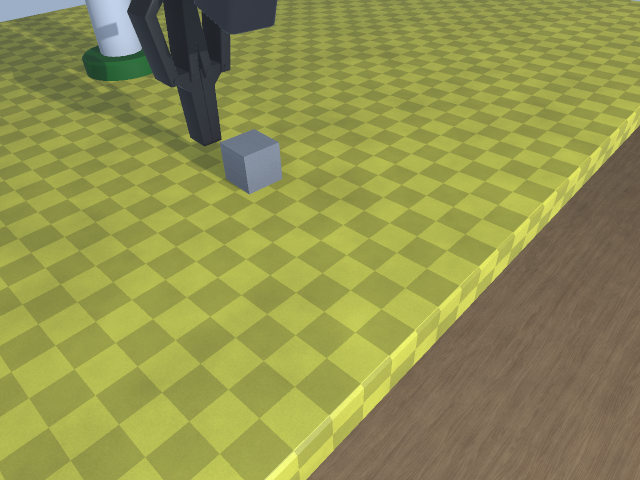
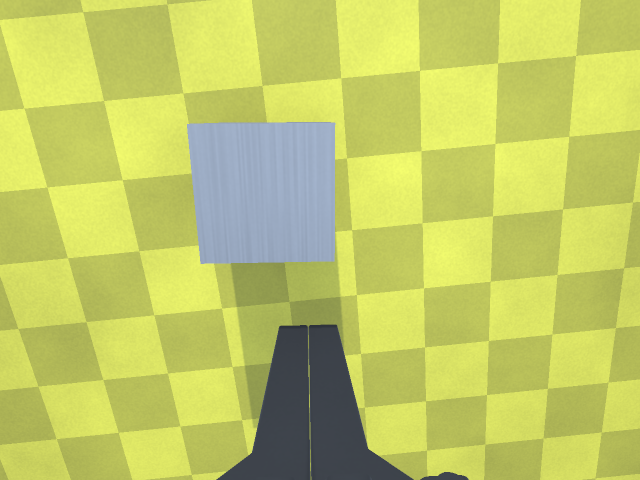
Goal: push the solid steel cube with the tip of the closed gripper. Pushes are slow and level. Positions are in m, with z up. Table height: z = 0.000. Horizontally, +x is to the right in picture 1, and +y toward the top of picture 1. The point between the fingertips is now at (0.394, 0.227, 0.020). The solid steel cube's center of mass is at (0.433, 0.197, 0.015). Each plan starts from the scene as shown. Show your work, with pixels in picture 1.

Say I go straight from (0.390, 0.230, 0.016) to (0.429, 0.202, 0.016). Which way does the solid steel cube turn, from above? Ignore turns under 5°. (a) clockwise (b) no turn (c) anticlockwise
Center of mass: (251, 161)
Path: (201, 141) to (246, 157)
Looking along the push, its line passes 0.001 m left of the center of mass.
That leaves almost no lever to turn it.
Answer: b

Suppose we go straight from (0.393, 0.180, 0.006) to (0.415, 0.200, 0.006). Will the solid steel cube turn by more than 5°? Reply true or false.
Center of mass: (251, 161)
Path: (195, 185) to (229, 170)
Looking along the push, its line passes 0.014 m left of the center of mass.
Pushing on the left turns it clockwise.
Answer: true

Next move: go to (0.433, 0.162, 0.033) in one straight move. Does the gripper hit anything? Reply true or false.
Path of the gripper's tip: (205, 138) to (242, 164)
Height above the table: 0.020 m to 0.033 m
After 0.024 m, a finger hits the solid steel cube at (221, 142).
Answer: true

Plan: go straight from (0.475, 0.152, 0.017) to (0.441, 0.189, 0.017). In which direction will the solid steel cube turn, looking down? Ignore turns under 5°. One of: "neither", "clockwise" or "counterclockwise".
Center of mass: (251, 161)
Path: (306, 191) to (261, 164)
Looking along the push, its line passes 0.001 m right of the center of mass.
That leaves almost no lever to turn it.
Answer: neither

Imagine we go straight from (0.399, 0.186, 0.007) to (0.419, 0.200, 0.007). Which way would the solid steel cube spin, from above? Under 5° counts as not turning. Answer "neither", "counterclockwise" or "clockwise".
Center of mass: (251, 161)
Path: (205, 179) to (234, 169)
Looking along the push, its line passes 0.010 m left of the center of mass.
Pushing on the left turns it clockwise.
Answer: clockwise
